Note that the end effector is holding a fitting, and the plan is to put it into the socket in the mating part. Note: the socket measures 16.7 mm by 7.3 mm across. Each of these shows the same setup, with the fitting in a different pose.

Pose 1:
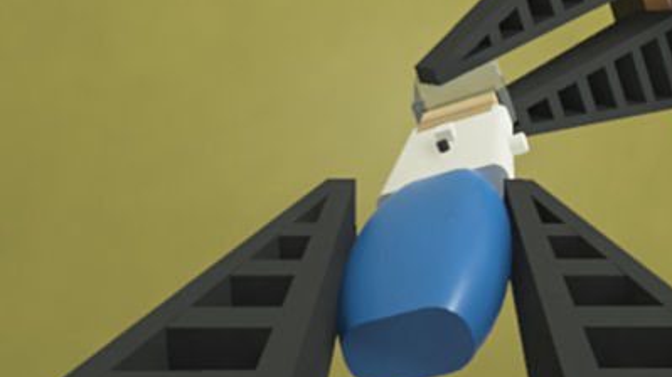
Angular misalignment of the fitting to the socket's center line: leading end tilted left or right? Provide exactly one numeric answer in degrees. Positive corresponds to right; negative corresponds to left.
+8
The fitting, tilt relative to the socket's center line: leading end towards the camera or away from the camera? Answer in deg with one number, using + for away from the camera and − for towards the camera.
-2

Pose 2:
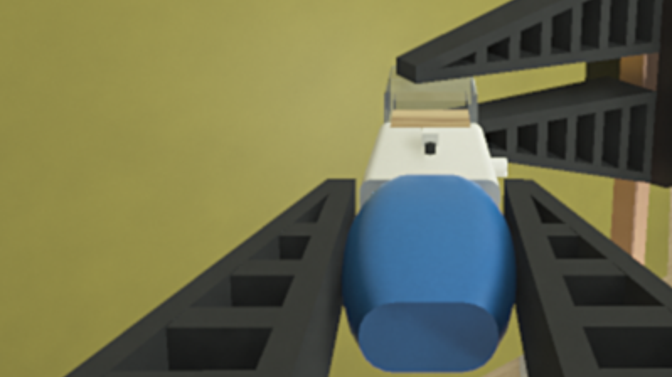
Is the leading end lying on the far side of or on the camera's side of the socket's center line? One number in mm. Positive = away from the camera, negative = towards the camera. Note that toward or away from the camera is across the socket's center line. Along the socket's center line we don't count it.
0
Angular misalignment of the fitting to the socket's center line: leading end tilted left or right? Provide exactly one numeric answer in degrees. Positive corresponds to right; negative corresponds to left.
0
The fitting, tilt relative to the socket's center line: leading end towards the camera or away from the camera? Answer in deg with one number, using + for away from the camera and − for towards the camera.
0

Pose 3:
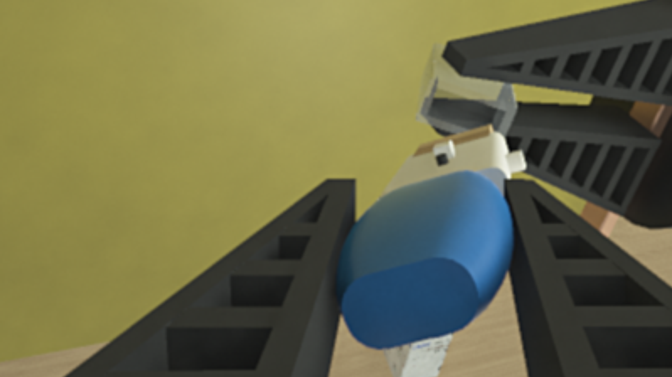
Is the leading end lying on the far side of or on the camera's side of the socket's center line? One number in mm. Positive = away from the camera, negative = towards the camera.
+4
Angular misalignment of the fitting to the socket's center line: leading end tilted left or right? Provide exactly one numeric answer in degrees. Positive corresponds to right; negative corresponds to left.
+5
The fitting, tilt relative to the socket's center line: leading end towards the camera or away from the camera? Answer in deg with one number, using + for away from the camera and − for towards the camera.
+15

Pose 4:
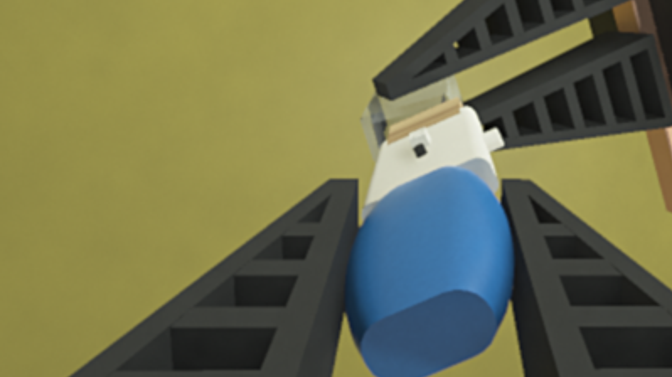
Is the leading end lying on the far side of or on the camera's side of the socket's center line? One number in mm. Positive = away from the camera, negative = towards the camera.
-4
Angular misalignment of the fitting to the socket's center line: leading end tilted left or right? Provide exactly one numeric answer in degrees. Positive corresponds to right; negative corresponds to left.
-3
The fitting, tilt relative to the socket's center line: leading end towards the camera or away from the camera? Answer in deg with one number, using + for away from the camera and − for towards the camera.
+2

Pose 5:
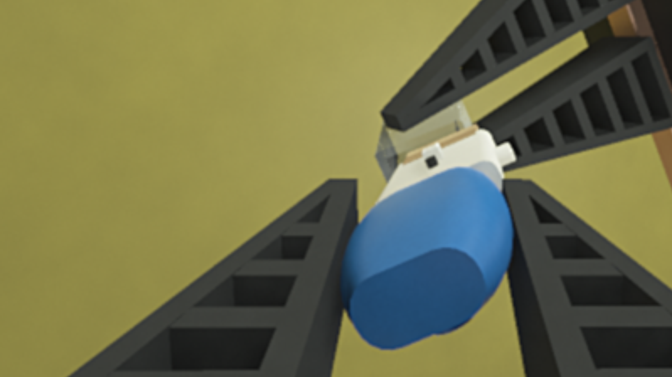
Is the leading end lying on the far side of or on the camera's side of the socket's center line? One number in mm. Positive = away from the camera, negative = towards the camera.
-3
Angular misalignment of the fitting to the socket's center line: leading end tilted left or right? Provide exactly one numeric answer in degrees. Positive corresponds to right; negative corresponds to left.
+4
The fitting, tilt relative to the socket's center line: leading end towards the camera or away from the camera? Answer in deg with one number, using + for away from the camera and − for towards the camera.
+9

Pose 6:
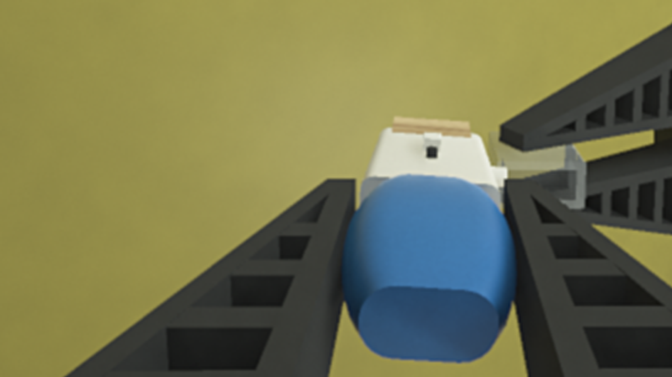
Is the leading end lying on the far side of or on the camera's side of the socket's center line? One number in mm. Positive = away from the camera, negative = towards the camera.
-21
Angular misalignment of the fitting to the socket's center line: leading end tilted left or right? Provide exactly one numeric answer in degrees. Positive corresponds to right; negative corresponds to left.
0
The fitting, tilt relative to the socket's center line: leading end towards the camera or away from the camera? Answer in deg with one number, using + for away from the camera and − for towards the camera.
0

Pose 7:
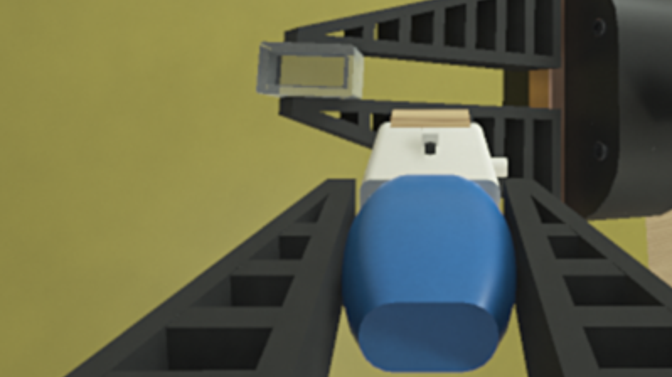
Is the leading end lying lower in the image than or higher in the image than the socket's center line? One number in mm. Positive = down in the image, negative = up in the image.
+12
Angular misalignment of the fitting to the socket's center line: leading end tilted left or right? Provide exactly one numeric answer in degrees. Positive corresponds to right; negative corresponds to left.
+1
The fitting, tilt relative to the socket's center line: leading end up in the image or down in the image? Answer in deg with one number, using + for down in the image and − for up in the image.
-19
